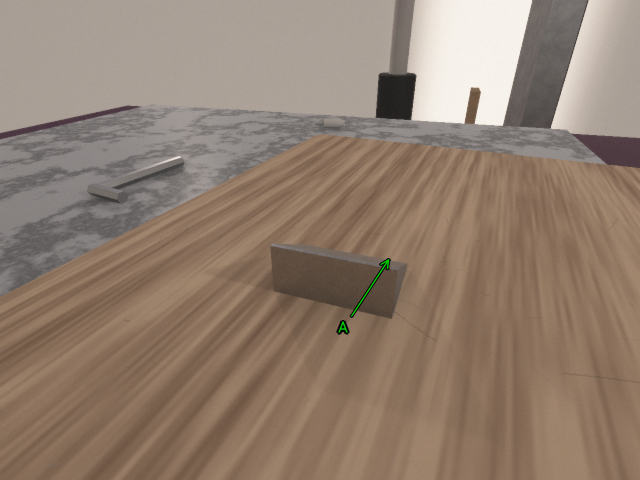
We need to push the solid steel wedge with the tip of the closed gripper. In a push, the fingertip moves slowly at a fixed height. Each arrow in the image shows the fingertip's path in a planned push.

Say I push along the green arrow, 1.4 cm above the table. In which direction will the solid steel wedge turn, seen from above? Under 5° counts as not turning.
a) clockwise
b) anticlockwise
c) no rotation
b
